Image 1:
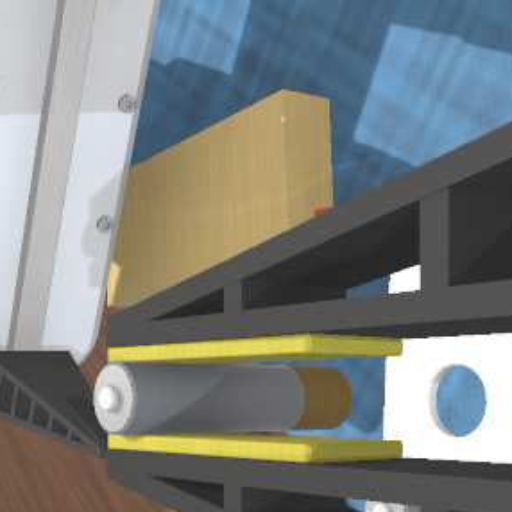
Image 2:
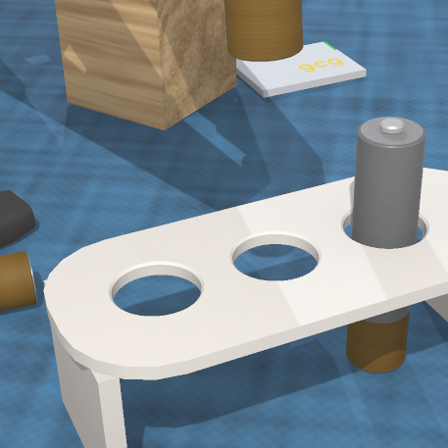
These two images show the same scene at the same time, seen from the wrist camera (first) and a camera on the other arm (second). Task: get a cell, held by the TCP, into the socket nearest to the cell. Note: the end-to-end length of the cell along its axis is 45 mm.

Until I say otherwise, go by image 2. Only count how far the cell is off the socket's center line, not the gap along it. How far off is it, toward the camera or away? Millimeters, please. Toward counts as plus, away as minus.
-1.7 mm

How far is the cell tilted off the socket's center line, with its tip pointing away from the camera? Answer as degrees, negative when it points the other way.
-5

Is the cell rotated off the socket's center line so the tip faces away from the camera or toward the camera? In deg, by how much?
5° toward

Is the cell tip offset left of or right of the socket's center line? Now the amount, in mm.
1.4 mm left

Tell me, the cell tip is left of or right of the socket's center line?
Left

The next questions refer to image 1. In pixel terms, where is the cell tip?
[329, 398]

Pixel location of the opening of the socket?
[455, 401]

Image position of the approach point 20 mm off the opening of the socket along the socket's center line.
[375, 400]

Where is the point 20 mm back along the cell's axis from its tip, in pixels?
[239, 398]

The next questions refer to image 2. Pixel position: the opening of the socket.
[275, 255]

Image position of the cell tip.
[265, 51]

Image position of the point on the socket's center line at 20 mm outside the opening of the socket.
[275, 138]

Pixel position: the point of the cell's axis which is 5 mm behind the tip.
[263, 15]

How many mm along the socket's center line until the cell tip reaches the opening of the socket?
32.6 mm

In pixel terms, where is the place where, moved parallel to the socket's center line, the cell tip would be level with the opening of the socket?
[266, 249]

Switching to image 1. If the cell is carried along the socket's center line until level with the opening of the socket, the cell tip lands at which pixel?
[464, 398]

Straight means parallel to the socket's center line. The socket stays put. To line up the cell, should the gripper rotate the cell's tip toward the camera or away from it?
Rotate the tip 5° toward the camera.
